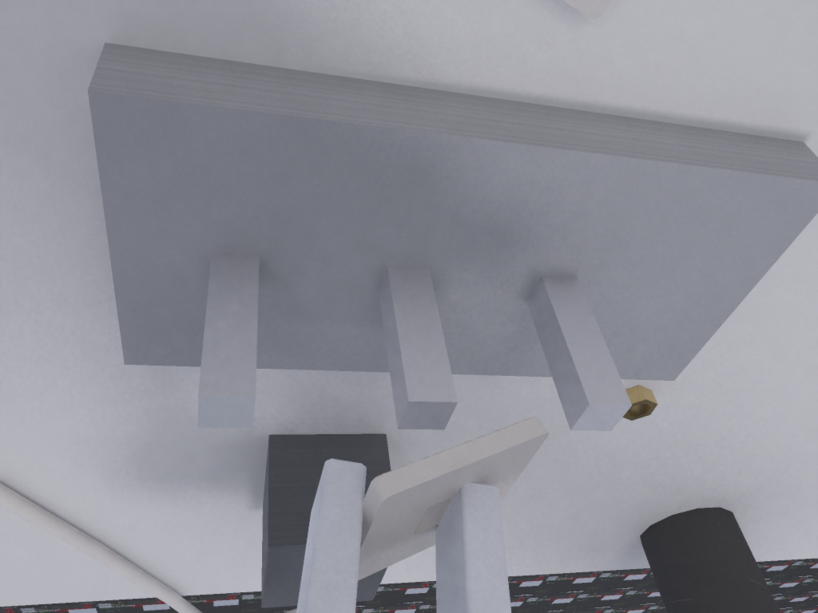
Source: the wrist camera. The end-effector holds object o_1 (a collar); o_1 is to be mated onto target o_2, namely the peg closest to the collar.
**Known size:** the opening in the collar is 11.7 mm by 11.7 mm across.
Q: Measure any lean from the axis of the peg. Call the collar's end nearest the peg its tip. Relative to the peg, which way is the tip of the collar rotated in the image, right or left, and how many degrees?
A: Left, 21 degrees

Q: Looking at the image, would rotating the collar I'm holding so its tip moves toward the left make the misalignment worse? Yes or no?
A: Yes

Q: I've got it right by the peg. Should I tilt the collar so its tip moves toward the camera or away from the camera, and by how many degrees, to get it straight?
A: Tip away from the camera, 7°

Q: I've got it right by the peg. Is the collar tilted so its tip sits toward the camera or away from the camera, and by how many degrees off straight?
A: Tip toward the camera, 7°

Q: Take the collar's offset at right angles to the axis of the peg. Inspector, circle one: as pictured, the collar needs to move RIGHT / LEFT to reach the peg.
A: Right

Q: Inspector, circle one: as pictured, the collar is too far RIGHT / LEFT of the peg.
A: Left

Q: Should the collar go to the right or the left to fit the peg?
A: It should go to the right.
